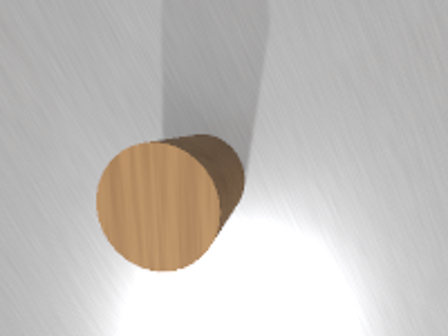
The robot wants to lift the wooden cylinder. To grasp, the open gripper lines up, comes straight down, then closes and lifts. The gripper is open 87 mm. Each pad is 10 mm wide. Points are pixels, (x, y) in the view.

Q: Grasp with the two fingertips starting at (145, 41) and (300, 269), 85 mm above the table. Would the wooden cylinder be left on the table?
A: Yes
